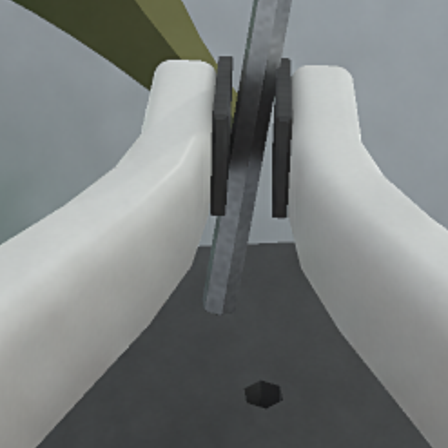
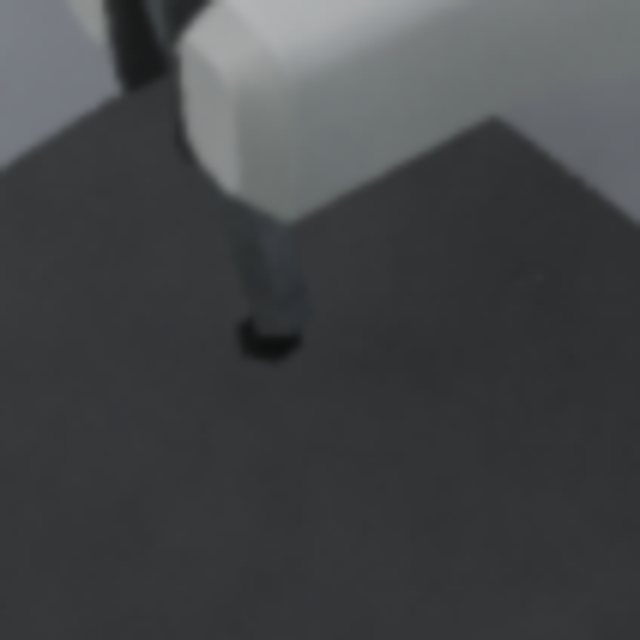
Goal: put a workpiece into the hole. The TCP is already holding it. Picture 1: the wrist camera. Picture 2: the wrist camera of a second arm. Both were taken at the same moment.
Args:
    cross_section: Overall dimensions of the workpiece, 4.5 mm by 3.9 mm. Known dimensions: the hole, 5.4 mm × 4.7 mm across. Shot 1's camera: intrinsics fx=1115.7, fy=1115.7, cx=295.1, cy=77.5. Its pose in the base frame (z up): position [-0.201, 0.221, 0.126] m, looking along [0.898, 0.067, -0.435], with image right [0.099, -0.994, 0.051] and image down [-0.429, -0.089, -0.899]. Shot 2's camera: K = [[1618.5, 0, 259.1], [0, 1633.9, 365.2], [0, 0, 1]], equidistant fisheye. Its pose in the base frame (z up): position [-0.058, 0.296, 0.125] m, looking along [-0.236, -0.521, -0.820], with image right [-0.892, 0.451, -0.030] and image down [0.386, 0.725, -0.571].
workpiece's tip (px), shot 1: [218, 307]
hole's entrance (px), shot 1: [263, 394]
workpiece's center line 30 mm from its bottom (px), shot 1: [257, 87]
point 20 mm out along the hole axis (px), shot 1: [269, 267]
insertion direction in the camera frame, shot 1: [-0.05, 0.90, 0.43]
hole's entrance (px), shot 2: [269, 335]
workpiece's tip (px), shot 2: [282, 314]
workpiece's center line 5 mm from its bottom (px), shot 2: [267, 266]
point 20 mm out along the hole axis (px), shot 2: [261, 155]
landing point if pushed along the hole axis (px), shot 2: [285, 409]
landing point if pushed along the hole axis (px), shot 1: [216, 378]
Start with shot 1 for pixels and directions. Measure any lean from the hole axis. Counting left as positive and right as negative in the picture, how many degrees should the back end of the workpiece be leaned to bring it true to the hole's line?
7°
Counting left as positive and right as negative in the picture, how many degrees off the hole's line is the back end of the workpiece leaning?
-7°
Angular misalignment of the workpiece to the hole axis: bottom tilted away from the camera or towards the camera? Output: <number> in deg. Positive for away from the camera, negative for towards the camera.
-7
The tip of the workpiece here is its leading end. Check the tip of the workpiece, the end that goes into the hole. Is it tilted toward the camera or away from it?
Toward the camera
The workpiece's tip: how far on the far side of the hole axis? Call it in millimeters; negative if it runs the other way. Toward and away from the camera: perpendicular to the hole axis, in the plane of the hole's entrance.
+2.7
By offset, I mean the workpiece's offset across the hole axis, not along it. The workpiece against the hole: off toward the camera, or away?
away
